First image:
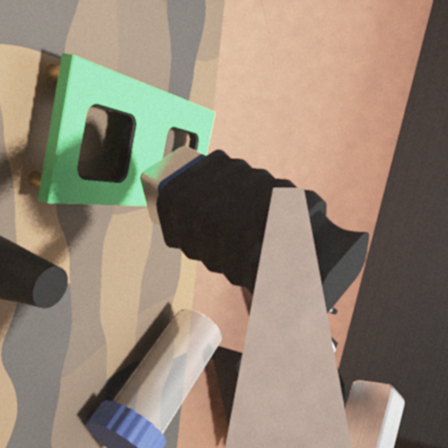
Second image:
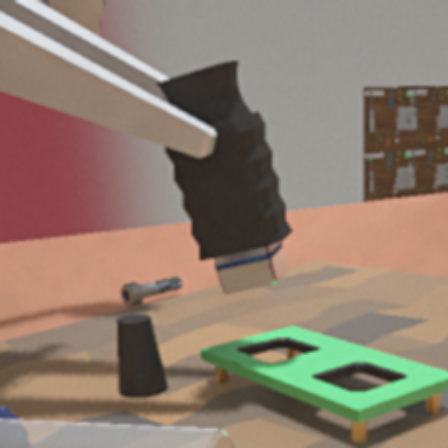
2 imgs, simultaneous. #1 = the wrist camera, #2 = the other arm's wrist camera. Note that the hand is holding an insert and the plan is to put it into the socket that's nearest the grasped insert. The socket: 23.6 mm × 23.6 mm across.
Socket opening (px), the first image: [108, 145]
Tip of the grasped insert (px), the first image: [167, 183]
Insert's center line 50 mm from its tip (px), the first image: [290, 247]
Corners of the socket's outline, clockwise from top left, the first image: [90, 104], [136, 117], [125, 181], [77, 176]
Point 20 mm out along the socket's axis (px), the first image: [156, 156]
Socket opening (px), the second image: [278, 348]
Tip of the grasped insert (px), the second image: [256, 282]
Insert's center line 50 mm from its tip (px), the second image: [214, 132]
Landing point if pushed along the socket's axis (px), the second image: [261, 353]
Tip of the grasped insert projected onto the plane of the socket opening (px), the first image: [104, 167]
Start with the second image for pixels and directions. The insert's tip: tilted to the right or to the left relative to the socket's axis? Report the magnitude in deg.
Right, 12°
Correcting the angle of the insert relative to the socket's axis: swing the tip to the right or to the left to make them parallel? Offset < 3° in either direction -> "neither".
Left
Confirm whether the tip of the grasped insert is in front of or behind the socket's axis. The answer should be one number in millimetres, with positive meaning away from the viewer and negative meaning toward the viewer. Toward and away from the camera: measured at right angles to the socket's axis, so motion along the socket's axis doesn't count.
-4.5
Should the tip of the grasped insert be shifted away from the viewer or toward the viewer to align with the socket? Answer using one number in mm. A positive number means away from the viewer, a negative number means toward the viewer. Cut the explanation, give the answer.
4.5
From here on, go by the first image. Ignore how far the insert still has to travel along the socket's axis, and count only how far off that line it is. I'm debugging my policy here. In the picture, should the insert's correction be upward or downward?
Upward
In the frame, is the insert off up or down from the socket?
down
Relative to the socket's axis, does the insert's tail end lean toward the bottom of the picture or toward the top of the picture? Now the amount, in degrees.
Down, 10°
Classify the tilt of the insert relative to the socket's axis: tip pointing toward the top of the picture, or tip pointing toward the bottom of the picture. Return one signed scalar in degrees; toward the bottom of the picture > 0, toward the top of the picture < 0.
-10
